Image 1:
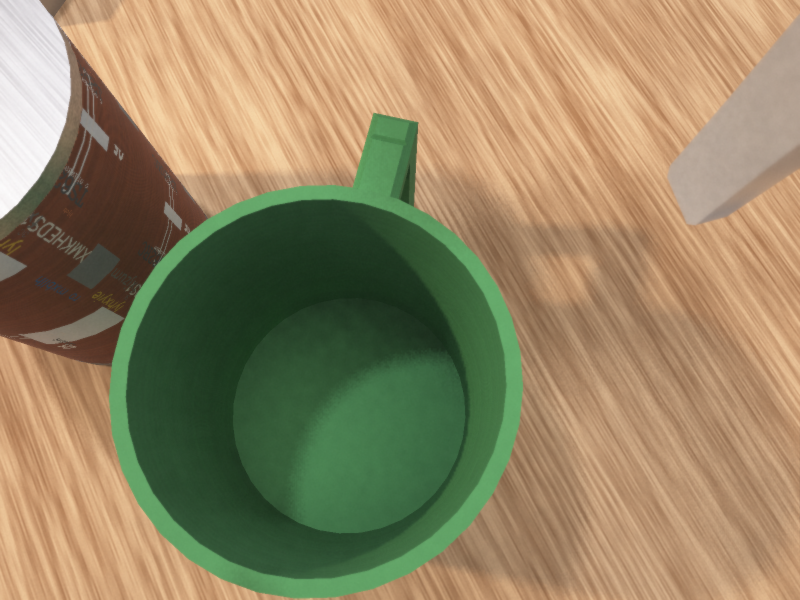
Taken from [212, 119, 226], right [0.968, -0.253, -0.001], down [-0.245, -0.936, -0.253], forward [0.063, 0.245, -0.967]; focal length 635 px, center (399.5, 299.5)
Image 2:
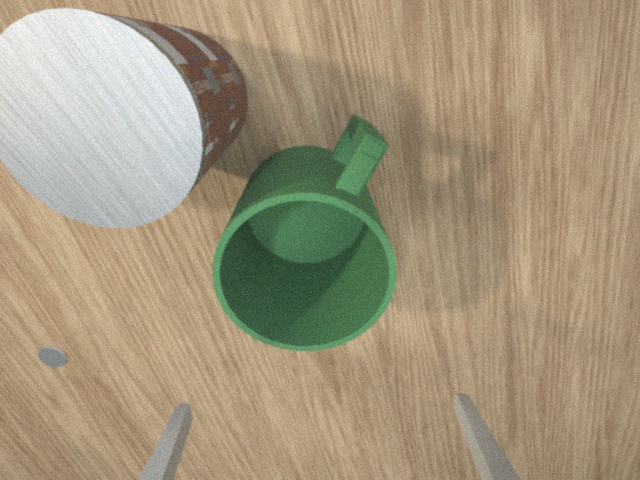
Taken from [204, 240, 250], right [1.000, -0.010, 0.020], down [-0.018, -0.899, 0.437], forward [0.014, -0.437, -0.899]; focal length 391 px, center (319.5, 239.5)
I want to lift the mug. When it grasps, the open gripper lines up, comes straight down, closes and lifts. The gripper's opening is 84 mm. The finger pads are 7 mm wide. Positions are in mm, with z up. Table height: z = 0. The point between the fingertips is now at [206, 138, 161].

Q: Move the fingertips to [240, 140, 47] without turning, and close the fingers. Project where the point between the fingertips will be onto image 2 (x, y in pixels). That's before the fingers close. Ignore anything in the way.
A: [376, 241]

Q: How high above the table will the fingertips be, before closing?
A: 47 mm

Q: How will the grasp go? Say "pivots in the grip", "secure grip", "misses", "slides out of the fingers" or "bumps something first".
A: secure grip

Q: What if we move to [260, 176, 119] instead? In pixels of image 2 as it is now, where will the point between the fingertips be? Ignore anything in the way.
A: [462, 239]

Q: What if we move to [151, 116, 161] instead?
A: [161, 456]
